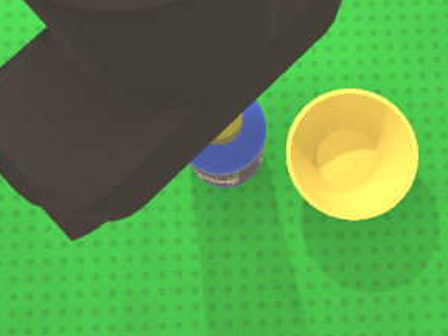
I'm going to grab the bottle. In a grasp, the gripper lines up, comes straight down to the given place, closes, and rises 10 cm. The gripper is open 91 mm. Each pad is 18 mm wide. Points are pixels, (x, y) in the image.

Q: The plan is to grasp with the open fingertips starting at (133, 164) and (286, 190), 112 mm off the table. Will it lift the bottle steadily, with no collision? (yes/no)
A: no
